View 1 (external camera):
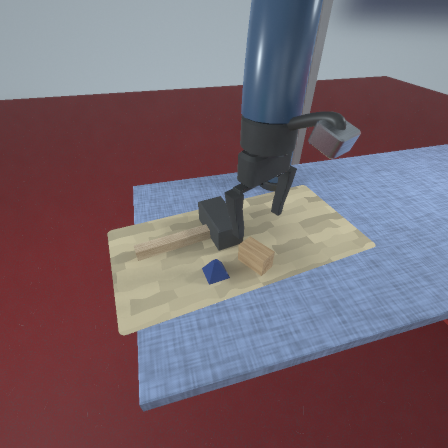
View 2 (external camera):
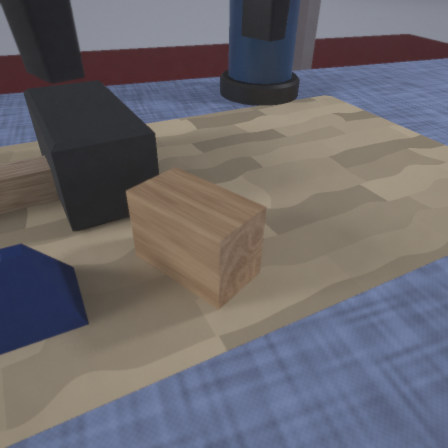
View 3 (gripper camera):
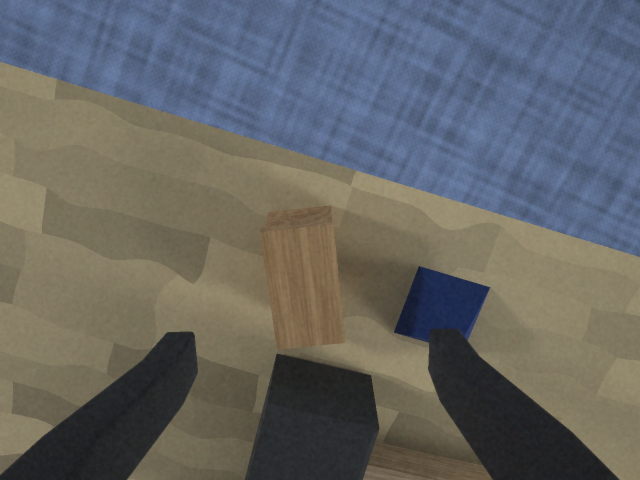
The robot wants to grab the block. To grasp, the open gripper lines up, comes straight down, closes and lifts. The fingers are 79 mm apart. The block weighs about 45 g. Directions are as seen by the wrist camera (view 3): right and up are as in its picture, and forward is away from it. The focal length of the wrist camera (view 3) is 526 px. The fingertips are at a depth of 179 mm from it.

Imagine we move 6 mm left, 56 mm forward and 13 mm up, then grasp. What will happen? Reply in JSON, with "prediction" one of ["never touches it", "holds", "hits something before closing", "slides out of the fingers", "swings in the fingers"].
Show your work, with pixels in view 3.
Open fingertips: (211, 297) and (388, 295)
Their height above the table: 46 mm
Way in: clear.
Between the pads: nothing. They close 6 mm short of it.
Answer: {"prediction": "never touches it"}

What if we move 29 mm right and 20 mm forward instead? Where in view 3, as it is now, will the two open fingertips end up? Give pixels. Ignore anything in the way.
(284, 342) and (494, 339)

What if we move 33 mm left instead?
(100, 353) and (331, 350)
